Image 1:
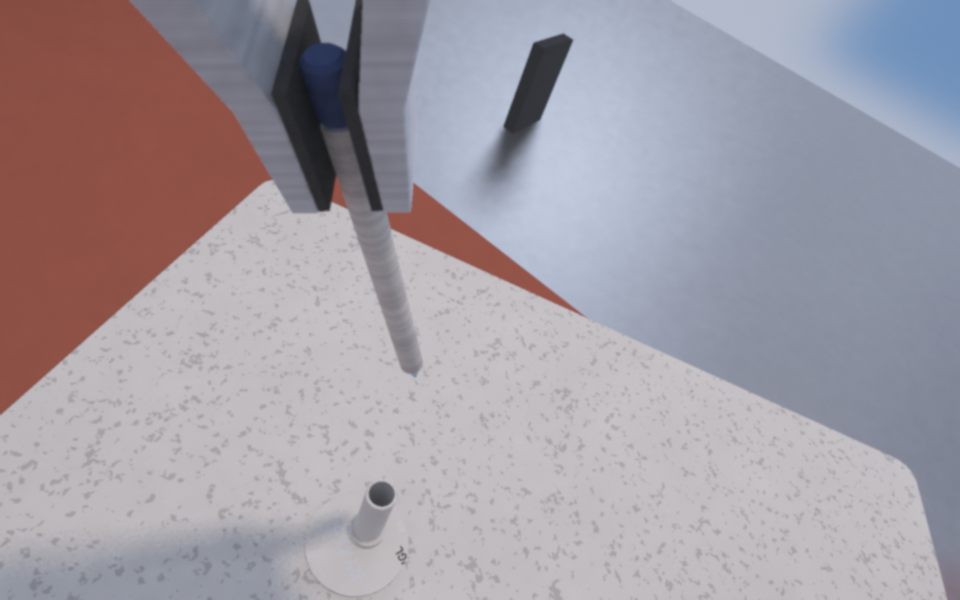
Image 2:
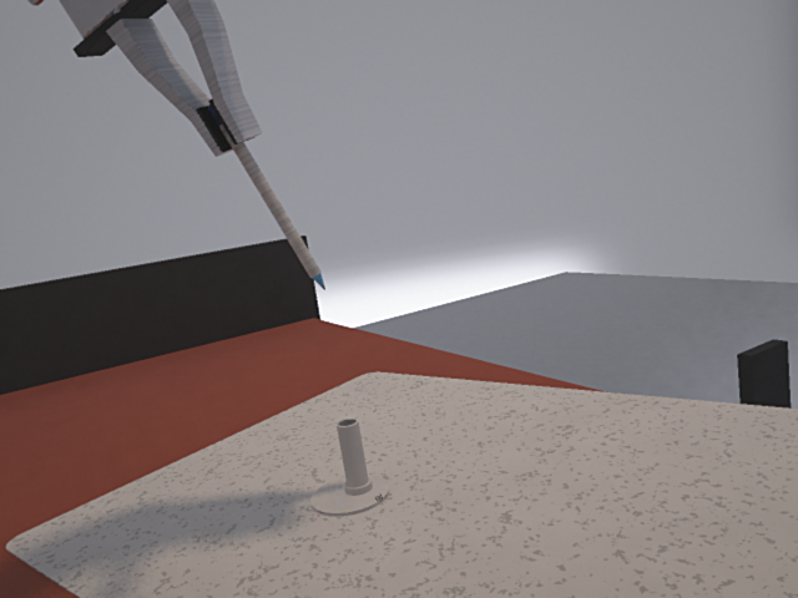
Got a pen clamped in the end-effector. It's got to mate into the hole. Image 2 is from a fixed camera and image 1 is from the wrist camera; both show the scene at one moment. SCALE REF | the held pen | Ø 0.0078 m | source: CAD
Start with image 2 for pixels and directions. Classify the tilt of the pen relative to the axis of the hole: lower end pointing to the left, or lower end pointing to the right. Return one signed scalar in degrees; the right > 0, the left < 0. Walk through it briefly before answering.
Lower end at (325, 289)
50 mm back along its center line: (283, 220)
If it were straight, that would be at (311, 210)
The difference has a component of 29.1 px to the left
At about 1.64 px/mm, that's 29.1 / 1.64 = 17.7 mm
Its rear end leans asin(17.7 / 50) = 21° that way, so its lower end points to the right
Answer: 21
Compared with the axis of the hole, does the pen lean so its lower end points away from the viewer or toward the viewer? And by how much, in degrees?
away, 2°
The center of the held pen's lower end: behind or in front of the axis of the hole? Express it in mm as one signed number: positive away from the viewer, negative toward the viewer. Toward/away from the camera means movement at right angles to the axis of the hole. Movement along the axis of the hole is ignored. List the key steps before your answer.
Image 2: lower end at (325, 289), hole at (347, 422)
Image 1: lower end at (415, 376), hole at (381, 493)
Let g be the gap along the axis, d the offset away from image 2's camera, and s the offset to the right in image 2
s ≈ 0.4 mm
In image 2 it looks 84.0 mm out along the axis: 0.94 g + 0.33 d = 84.0
In image 1 it looks -4.3 mm across the axis (right is positive): -0.69 d + 0.73 s = -4.3
Solving: g = 87.0 mm, d = 6.7 mm
Answer: 6.7
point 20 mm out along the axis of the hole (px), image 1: (389, 475)
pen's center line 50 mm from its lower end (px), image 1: (394, 304)
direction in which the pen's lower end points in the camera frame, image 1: [0.02, 0.50, 0.87]
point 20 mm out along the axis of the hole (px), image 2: (342, 393)
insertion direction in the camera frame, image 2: [0.15, 0.97, 0.17]
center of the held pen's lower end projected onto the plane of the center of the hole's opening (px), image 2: (347, 418)
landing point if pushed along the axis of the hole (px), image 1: (377, 480)
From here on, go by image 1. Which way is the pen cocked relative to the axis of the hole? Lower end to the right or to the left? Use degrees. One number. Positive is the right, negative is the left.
14
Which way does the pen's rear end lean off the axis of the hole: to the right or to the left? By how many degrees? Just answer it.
left, 14°
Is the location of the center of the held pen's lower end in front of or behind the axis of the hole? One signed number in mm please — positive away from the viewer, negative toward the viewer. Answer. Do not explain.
5.2
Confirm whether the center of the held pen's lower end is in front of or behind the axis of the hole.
behind
